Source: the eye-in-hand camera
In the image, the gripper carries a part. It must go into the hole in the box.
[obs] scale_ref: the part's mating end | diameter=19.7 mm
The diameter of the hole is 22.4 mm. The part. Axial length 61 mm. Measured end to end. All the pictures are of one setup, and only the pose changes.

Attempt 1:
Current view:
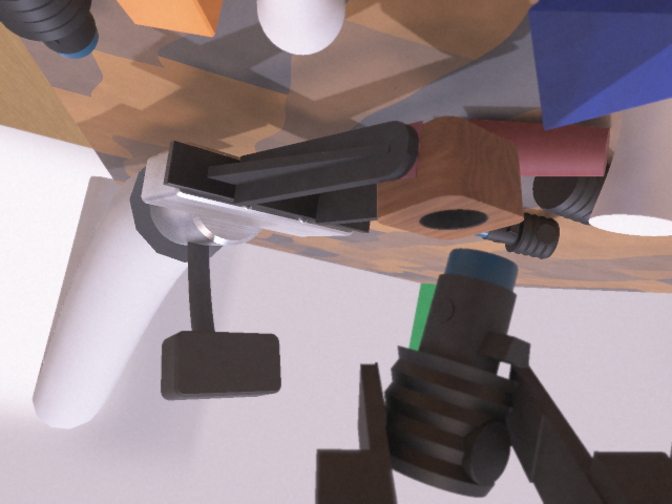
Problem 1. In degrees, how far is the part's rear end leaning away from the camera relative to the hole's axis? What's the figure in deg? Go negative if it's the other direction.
0

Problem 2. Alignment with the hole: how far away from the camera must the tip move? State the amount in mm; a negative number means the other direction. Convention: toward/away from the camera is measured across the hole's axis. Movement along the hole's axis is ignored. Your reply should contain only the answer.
+22.6
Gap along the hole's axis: 19.3 mm

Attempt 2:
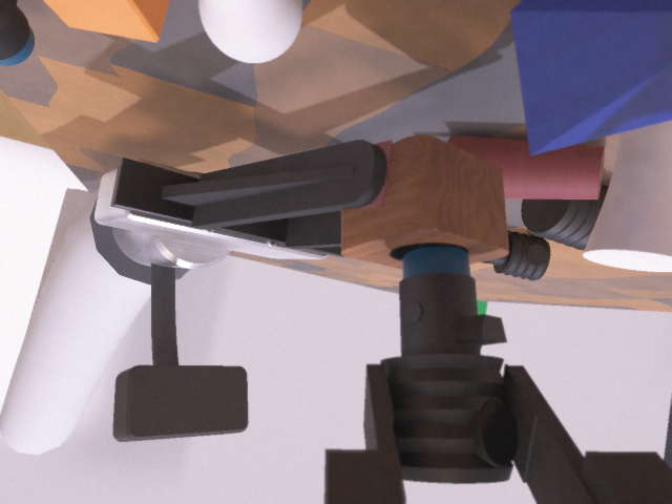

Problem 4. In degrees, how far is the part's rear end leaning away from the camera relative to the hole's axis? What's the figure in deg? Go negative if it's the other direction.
-2

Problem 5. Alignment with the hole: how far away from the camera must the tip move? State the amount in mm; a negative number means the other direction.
-1.6
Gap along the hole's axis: 0.5 mm
